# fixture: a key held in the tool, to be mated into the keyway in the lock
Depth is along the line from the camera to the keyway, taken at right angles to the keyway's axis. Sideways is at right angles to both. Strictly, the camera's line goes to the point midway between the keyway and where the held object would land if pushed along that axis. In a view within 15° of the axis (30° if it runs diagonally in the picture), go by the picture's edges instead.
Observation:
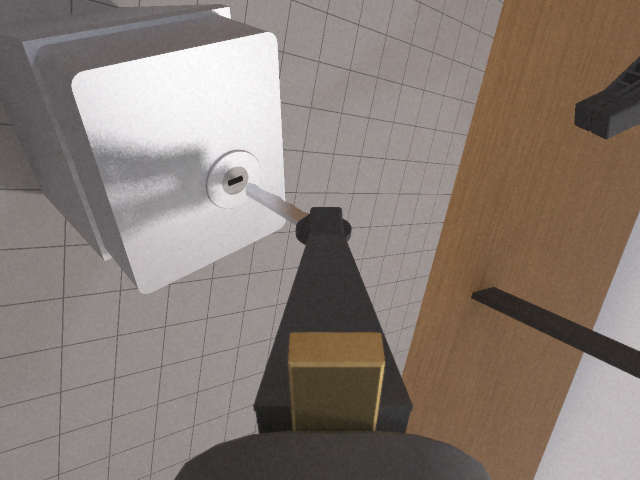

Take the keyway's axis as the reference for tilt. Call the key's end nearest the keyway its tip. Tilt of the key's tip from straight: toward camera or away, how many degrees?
Toward, 9.5°
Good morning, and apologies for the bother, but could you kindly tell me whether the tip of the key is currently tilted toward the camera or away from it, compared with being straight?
Toward
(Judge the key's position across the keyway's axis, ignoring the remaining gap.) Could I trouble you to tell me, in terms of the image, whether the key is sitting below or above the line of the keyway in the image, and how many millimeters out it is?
Above, 1 mm
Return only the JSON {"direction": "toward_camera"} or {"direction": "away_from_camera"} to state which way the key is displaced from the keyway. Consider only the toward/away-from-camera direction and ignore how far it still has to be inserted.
{"direction": "away_from_camera"}
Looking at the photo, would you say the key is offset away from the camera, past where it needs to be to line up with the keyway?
Yes
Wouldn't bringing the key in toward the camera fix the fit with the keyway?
Yes
